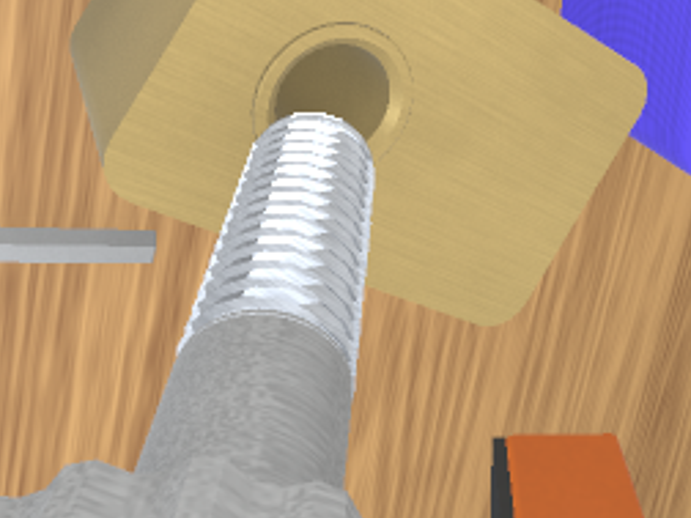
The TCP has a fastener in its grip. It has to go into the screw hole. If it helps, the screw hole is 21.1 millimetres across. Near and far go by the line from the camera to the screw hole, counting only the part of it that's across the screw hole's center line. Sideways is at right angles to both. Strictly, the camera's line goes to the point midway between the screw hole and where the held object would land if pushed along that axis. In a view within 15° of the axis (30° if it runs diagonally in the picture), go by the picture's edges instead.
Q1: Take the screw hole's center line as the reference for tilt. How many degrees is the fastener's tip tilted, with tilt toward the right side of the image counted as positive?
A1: 22°
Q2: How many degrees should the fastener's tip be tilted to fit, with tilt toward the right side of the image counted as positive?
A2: -22°
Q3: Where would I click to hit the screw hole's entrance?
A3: (337, 105)
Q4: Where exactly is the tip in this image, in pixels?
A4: (312, 166)
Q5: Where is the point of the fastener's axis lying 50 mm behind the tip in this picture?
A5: (256, 413)
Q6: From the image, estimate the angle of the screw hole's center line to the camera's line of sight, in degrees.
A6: 31°
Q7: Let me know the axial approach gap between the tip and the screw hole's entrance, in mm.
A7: 11.5 mm
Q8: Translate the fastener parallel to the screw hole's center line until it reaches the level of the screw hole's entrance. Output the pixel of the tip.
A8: (290, 135)
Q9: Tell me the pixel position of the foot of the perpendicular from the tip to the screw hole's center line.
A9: (362, 133)
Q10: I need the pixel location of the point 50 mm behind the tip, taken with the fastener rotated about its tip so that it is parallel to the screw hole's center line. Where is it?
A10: (463, 370)
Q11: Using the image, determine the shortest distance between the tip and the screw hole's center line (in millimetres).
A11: 9.3 mm
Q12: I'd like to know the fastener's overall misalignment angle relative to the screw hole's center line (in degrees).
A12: 26°
